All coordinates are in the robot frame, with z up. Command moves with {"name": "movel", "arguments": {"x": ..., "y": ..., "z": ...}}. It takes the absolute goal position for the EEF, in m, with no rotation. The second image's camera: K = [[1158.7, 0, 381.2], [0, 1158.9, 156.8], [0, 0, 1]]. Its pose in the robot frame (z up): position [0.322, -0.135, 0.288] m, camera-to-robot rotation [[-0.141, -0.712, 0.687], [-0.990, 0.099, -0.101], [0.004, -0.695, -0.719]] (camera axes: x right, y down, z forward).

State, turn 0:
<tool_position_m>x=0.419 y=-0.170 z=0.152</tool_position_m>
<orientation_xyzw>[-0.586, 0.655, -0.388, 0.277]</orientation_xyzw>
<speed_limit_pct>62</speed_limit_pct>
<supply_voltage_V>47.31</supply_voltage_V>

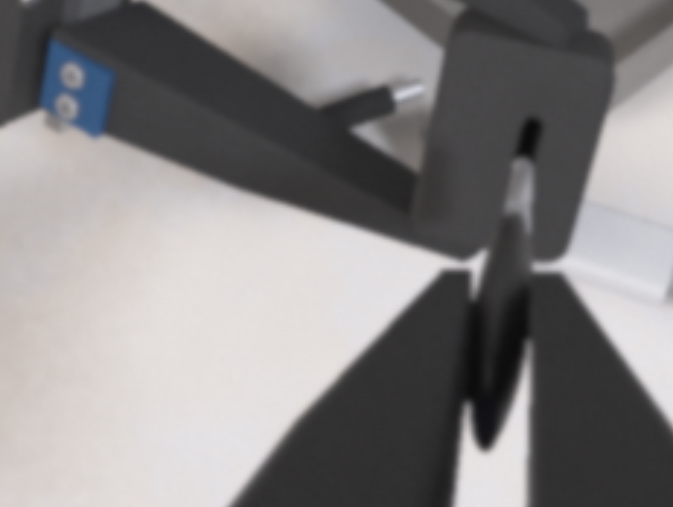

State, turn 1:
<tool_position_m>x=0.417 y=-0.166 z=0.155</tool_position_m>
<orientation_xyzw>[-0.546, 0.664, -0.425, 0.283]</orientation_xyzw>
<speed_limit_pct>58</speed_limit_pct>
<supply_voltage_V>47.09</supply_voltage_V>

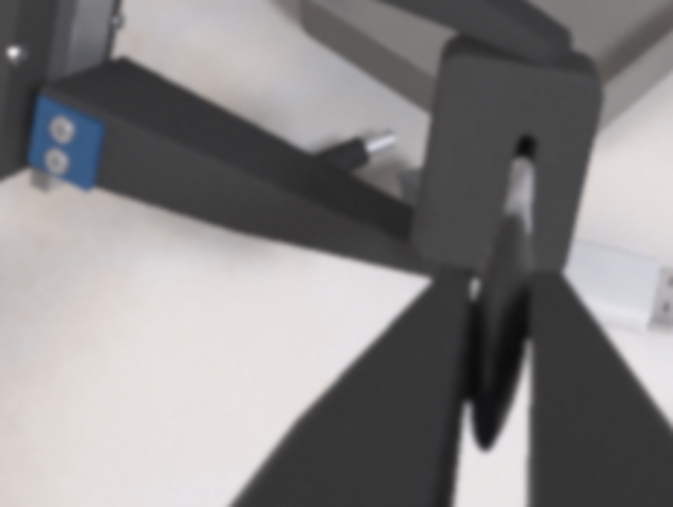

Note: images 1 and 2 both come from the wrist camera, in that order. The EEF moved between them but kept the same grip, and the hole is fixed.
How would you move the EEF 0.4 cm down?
{"name": "movel", "arguments": {"x": 0.417, "y": -0.166, "z": 0.151}}
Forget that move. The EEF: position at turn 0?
x=0.419 y=-0.170 z=0.152
